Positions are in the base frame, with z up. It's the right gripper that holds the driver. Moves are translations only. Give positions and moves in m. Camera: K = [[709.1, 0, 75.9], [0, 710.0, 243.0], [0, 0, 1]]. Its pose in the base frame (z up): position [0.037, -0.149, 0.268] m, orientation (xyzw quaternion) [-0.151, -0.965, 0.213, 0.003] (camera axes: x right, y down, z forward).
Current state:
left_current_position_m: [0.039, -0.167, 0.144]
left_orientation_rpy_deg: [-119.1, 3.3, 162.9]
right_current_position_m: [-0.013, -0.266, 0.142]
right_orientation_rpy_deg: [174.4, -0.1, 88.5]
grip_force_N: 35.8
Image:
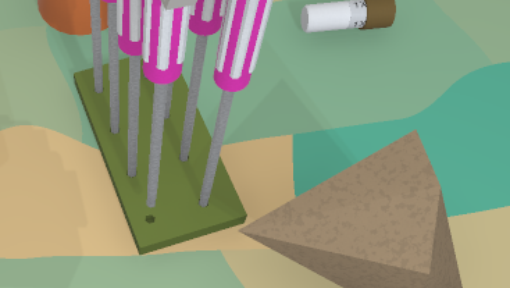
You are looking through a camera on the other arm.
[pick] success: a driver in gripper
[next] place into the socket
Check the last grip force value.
35.8 N
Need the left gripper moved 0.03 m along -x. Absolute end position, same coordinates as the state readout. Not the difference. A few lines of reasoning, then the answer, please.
Now at [0.039, -0.167, 0.144]
Move by [-0.030, 0.000, 0.000]
x: 0.039 - 0.030 = 0.009
y: -0.167 + 0.000 = -0.167
z: 0.144 + 0.000 = 0.144
Answer: [0.009, -0.167, 0.144]
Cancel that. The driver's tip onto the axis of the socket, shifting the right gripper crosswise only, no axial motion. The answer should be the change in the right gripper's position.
[0.000, 0.001, 0.000]
